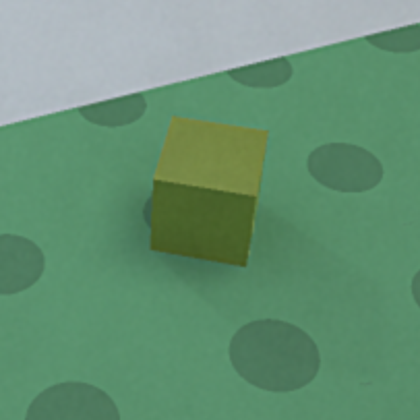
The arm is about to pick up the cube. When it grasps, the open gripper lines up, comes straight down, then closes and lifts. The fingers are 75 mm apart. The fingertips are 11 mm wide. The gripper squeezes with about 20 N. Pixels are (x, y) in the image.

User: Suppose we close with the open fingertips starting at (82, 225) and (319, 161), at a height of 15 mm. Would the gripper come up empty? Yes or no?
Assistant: No
